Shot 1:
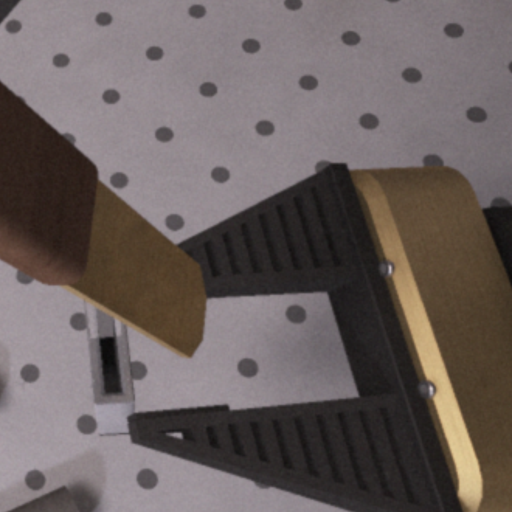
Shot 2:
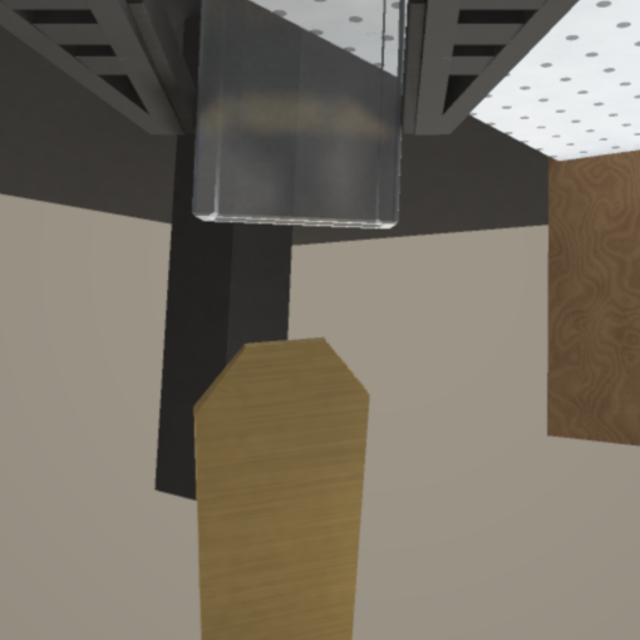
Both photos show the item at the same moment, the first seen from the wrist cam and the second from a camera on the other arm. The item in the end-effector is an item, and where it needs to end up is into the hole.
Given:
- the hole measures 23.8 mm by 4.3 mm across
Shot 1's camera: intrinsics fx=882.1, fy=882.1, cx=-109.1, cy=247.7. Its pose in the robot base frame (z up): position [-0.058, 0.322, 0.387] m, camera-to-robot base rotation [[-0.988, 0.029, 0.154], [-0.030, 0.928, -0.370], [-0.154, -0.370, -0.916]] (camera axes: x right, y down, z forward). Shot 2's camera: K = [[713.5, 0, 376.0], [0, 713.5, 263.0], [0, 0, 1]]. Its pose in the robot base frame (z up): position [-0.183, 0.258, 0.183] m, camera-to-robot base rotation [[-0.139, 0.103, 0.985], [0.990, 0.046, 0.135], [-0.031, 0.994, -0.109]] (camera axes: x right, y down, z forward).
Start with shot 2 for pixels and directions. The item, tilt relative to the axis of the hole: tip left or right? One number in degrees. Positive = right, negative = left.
-0.7
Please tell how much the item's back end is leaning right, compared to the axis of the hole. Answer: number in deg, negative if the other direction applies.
0.7
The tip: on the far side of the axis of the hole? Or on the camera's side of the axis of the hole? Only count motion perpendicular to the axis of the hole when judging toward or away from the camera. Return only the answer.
camera's side
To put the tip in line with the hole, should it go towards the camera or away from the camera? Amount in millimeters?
21.5 mm away
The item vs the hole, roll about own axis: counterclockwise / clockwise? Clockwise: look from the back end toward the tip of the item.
clockwise
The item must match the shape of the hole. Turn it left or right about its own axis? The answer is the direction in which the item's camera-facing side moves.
left
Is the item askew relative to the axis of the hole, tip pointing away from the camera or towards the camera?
towards
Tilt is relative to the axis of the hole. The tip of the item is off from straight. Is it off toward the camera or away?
toward
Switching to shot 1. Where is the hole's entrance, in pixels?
x=108, y=345
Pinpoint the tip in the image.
x=202, y=319
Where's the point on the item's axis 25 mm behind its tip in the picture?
x=164, y=291
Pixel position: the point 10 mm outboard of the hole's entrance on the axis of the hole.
x=107, y=335
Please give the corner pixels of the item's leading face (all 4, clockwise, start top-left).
x=202, y=299, x=206, y=299, x=203, y=339, x=198, y=339
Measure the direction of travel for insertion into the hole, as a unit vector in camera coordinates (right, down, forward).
[0.24, 0.36, 0.90]
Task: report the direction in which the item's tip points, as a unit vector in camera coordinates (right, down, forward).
[0.59, 0.29, 0.75]
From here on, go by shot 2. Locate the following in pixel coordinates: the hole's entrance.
x=297, y=222
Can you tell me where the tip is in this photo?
x=285, y=342
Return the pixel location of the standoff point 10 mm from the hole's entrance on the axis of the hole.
x=294, y=289
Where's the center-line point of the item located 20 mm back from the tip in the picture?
x=282, y=481
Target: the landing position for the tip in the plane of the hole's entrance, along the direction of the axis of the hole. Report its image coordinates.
x=290, y=208
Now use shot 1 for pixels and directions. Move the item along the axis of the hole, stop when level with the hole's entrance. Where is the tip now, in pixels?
x=197, y=337
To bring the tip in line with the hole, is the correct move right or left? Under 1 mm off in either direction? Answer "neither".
left
